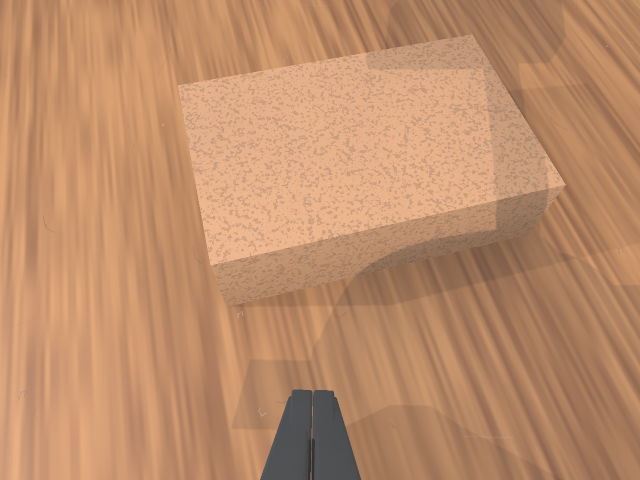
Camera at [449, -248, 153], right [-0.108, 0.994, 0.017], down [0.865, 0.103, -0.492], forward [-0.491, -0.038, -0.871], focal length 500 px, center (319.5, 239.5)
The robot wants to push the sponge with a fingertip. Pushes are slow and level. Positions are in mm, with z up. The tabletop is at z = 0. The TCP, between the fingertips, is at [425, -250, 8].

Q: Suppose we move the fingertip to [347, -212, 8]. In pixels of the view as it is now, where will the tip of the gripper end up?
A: [448, 199]

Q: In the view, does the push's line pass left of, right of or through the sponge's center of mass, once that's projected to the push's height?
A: Right of it

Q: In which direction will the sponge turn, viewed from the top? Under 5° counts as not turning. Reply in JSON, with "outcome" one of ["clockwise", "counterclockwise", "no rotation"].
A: {"outcome": "counterclockwise"}

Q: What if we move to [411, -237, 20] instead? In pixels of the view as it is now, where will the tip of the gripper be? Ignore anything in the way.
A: [367, 365]

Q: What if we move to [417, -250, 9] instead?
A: [315, 391]

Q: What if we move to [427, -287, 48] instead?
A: [134, 374]

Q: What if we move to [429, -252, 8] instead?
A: [304, 435]
